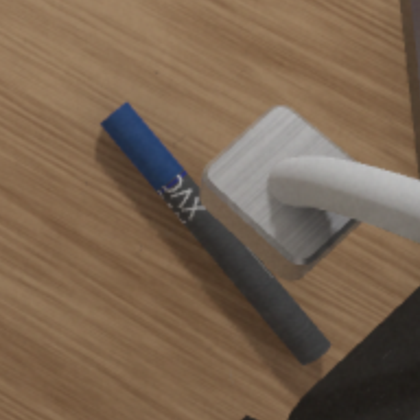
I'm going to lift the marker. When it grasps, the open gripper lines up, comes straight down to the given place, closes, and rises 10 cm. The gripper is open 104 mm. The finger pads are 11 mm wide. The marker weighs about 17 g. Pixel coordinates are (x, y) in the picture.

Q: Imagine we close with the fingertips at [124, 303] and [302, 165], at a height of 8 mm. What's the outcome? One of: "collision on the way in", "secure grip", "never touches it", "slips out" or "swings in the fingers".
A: secure grip
